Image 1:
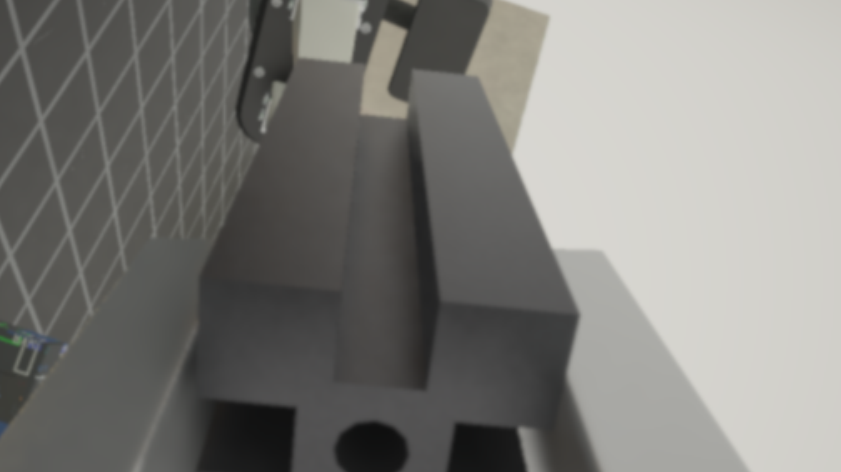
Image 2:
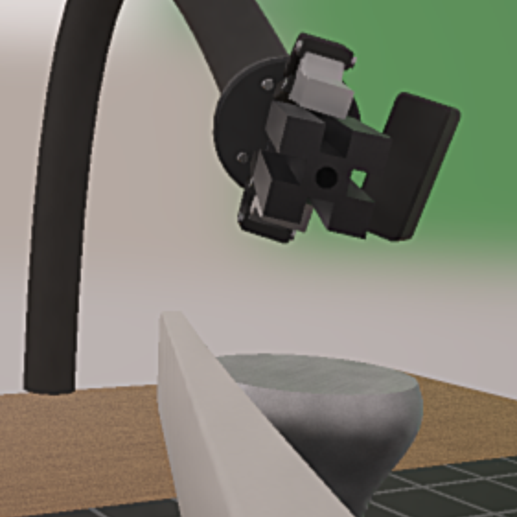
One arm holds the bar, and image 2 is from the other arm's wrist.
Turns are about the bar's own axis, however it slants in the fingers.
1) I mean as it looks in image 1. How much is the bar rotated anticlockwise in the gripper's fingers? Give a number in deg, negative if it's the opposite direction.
-5
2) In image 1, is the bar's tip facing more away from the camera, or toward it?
away
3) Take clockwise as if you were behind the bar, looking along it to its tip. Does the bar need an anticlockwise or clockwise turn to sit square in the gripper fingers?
anticlockwise
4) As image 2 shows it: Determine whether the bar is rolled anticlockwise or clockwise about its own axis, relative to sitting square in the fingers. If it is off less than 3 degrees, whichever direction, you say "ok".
anticlockwise
